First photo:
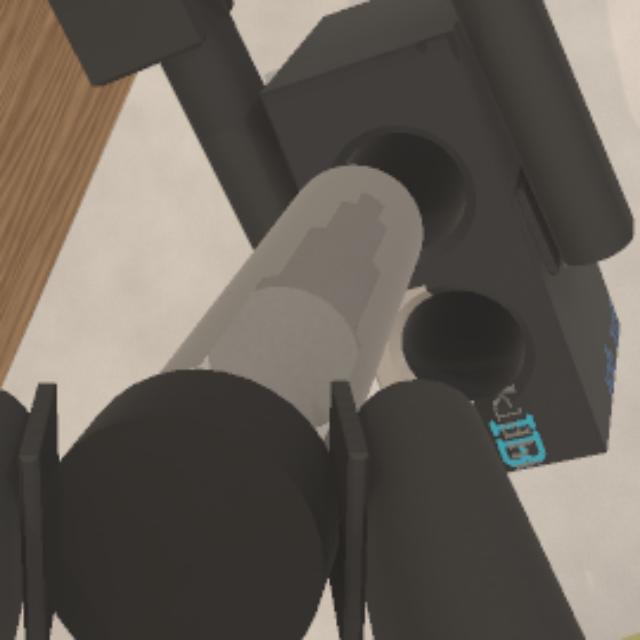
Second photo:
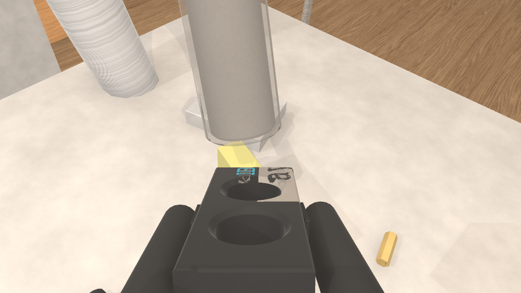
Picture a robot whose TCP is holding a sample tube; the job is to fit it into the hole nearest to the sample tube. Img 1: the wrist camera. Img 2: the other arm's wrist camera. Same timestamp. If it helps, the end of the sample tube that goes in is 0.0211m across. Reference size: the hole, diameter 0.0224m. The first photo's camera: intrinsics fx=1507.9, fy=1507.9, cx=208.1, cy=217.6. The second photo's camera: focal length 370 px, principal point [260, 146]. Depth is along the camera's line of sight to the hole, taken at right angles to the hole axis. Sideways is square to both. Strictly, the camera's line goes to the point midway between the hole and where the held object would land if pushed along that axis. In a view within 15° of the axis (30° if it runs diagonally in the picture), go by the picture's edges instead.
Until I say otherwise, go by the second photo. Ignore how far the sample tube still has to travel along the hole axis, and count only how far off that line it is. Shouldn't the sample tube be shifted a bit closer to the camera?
No
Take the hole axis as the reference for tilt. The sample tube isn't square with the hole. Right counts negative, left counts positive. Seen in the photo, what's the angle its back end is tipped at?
7°
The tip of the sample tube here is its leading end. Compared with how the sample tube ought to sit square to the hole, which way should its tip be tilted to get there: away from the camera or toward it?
Toward it
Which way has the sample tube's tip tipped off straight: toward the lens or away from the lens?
Away from the lens, by 7°.
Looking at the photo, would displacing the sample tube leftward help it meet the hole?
No
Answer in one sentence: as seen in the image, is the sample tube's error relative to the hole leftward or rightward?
Its error is leftward.
